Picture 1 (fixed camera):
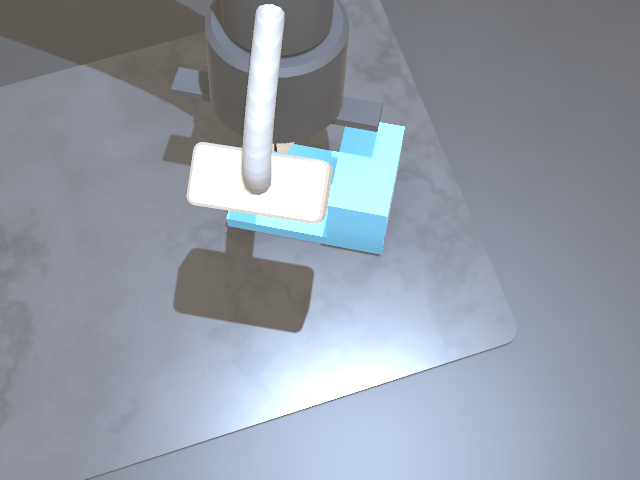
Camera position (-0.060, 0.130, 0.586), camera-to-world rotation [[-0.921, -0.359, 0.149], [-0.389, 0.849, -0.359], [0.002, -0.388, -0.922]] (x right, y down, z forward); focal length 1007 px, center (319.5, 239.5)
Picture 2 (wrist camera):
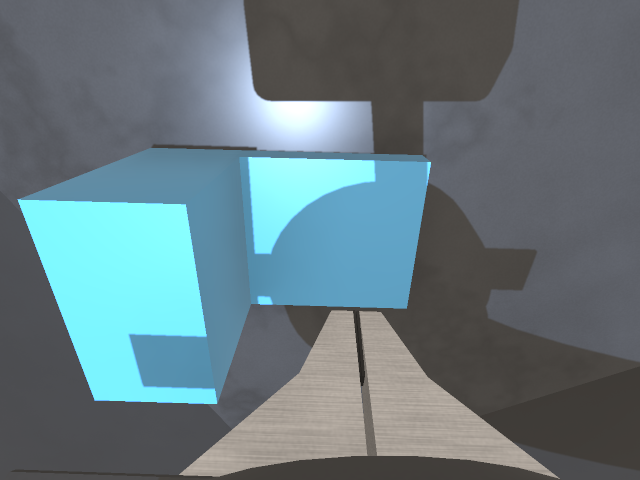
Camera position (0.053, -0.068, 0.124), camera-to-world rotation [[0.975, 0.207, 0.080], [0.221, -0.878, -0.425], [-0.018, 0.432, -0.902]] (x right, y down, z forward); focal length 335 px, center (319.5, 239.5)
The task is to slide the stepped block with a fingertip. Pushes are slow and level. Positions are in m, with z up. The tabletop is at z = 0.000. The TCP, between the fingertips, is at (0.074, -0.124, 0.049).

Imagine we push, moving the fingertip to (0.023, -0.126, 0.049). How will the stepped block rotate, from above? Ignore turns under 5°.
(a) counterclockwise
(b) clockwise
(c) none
c

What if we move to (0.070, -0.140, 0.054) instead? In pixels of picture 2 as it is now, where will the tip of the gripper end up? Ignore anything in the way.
(326, 369)

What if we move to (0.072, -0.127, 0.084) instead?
(352, 448)

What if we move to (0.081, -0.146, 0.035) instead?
(354, 345)

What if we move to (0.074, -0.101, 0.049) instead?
(380, 245)
